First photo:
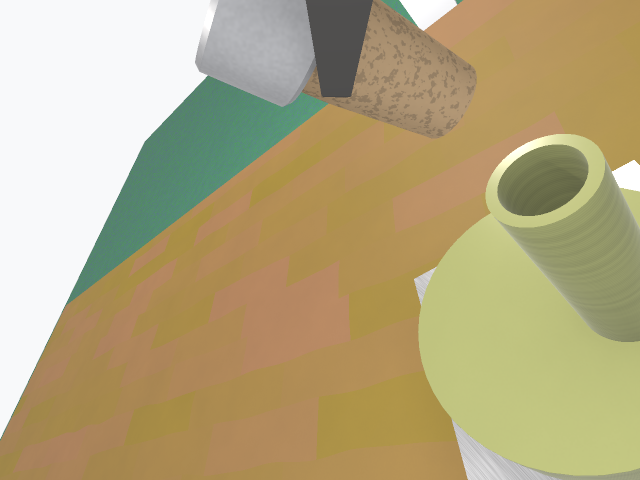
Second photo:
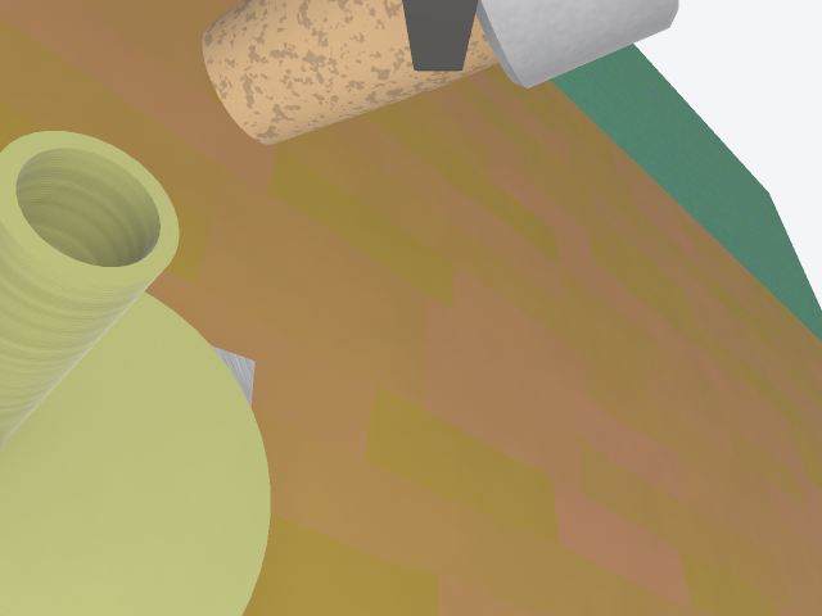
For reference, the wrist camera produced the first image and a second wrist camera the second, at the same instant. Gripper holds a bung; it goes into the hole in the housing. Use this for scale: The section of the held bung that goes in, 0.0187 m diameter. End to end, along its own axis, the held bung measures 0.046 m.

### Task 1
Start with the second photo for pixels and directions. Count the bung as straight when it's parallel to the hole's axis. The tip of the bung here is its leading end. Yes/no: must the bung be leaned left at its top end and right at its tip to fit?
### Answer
yes
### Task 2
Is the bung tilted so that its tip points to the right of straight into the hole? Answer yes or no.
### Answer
no
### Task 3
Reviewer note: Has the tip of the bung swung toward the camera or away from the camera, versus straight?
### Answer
The tip has swung 5° toward the camera.
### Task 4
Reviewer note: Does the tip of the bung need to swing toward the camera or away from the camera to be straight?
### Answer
The tip needs to swing 5° away from the camera.
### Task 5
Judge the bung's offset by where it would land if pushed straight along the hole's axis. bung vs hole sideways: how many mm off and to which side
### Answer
6 mm, right
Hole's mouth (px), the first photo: (539, 179)
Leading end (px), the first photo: (448, 102)
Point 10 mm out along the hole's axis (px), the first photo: (522, 153)
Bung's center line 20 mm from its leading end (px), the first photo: (360, 57)
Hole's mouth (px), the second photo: (93, 206)
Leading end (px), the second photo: (246, 84)
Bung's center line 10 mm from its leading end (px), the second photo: (317, 48)
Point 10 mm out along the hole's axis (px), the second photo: (123, 164)
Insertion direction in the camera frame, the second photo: [-0.67, 0.46, 0.59]
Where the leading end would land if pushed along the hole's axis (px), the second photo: (130, 227)
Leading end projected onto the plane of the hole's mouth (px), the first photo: (515, 190)
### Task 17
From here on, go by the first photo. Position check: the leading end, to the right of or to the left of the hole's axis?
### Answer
Left
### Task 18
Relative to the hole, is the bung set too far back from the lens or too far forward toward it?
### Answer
Too far back from the lens, 1 mm.
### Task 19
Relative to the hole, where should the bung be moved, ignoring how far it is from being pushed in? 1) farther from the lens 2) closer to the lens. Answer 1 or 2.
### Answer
2
